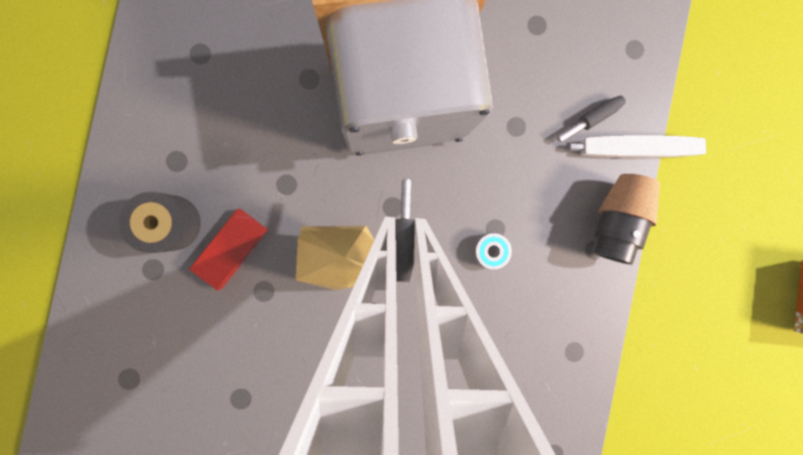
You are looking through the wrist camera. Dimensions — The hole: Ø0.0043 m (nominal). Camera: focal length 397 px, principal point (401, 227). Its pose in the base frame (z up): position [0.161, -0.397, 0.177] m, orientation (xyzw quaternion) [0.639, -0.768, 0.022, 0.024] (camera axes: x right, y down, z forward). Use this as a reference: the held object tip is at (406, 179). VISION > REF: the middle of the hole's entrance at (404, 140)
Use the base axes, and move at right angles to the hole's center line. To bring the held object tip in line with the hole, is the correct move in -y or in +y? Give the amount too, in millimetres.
1.7 mm -y

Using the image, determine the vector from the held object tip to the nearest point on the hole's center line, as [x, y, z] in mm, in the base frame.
[-0.1, -1.7, -0.1]
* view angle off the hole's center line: 78°
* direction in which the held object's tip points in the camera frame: [0.04, -0.99, 0.16]
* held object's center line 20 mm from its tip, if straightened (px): (413, 225)
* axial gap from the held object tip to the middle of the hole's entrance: 16.7 mm

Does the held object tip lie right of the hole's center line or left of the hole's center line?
left

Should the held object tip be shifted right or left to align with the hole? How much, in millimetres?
1.7 mm right

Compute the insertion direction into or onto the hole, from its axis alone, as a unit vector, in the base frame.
[1.00, -0.03, 0.00]
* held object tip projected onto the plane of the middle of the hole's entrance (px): (400, 141)
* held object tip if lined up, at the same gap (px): (410, 178)
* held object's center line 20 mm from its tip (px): (404, 224)
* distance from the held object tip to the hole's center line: 1.7 mm
